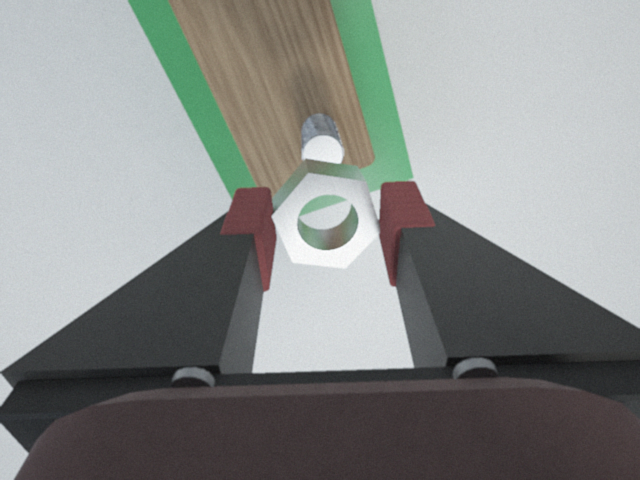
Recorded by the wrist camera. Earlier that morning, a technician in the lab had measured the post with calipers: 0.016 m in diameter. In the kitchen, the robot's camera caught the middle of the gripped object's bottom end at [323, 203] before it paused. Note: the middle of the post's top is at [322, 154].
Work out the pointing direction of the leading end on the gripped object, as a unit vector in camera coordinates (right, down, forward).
[-0.09, -0.46, 0.88]
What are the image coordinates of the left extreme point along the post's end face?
[303, 157]
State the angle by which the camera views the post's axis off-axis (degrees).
19°
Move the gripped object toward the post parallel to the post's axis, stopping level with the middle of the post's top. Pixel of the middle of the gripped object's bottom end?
[317, 158]
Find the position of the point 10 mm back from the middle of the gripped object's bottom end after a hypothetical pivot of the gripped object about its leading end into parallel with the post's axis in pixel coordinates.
[325, 220]
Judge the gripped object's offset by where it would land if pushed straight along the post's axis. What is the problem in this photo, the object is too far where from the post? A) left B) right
A
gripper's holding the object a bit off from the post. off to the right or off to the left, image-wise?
to the left
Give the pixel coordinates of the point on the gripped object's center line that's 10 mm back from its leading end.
[326, 218]
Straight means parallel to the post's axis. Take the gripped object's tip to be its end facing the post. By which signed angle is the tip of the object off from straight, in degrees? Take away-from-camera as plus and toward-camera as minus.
+3°
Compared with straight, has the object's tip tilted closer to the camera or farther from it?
Farther from the camera.
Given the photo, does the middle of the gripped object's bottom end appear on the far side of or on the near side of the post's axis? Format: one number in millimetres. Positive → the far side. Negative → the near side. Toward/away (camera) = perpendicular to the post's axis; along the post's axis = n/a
1
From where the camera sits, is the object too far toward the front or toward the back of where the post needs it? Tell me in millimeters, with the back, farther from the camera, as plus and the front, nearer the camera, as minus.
+1 mm
